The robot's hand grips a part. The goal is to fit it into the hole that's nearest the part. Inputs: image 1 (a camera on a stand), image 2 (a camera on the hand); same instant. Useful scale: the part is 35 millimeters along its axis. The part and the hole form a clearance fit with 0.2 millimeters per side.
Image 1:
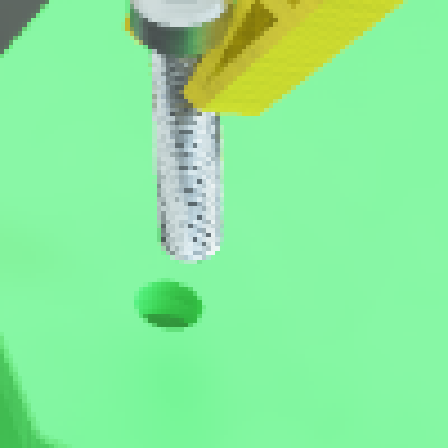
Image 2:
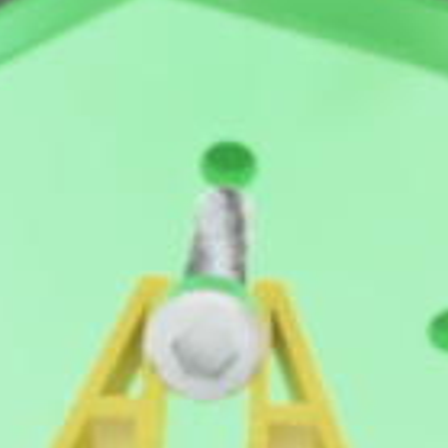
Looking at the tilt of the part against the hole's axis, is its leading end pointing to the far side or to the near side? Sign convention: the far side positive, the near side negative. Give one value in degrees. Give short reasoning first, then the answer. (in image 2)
If it were straight, the part would be seen about 30° from end-on
It's seen about 18° from end-on
Its back end leans 30 - 18 = 12° to the near side, so its leading end points to the far side
Answer: 12
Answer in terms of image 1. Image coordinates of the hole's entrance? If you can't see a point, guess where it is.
(168, 304)
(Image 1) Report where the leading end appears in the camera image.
(190, 239)
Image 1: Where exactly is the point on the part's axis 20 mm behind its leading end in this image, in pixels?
(186, 96)
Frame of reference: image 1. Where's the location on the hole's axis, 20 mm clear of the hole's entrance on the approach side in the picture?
(200, 150)
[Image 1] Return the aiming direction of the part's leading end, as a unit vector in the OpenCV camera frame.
[0.15, 0.58, 0.80]
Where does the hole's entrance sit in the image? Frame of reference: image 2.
(228, 166)
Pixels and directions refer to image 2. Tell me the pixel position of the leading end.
(224, 211)
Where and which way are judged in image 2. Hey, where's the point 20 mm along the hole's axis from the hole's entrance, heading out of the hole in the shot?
(219, 264)
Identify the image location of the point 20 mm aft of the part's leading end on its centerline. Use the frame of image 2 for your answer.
(214, 282)
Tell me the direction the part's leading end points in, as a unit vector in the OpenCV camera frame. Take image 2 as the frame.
[0.03, -0.21, 0.98]
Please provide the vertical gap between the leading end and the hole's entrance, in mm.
8.2
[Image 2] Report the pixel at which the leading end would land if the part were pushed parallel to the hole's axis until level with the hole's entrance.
(228, 174)
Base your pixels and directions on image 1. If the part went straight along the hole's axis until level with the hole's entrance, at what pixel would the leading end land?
(177, 301)
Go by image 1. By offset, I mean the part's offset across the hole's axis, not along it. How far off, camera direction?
0.7 mm too far from the camera.
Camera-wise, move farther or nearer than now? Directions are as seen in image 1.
Nearer
